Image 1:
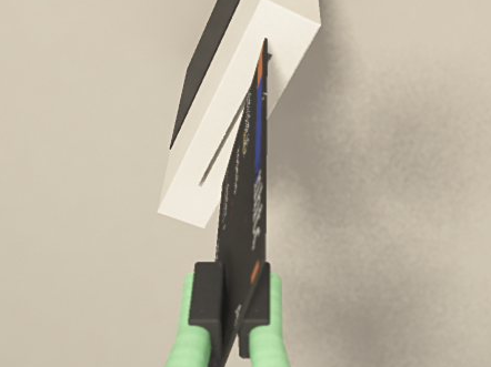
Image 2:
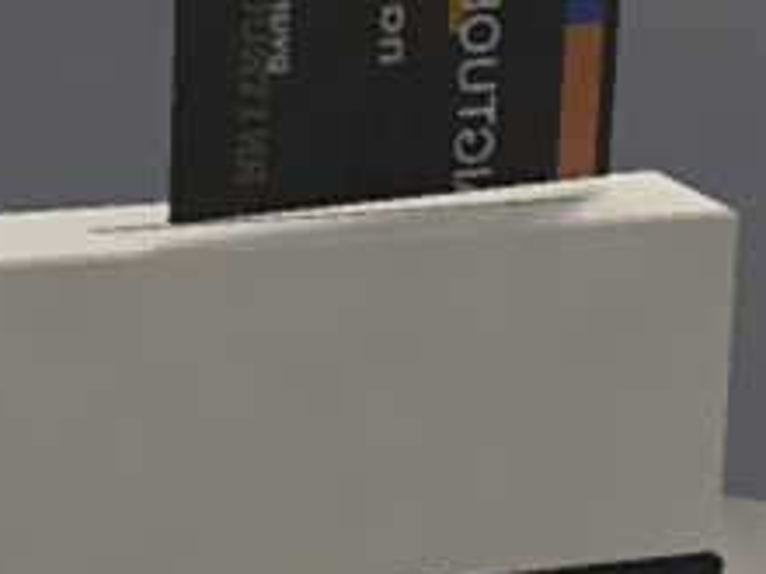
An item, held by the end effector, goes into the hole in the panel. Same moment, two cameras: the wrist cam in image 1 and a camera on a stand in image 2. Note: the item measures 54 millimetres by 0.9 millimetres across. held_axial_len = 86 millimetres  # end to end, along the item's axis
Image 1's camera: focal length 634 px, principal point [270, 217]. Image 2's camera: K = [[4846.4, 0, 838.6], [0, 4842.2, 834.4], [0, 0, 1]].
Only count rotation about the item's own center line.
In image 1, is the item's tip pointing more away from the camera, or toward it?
away
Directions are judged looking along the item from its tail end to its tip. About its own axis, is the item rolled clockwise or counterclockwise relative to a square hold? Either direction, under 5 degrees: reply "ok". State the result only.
clockwise
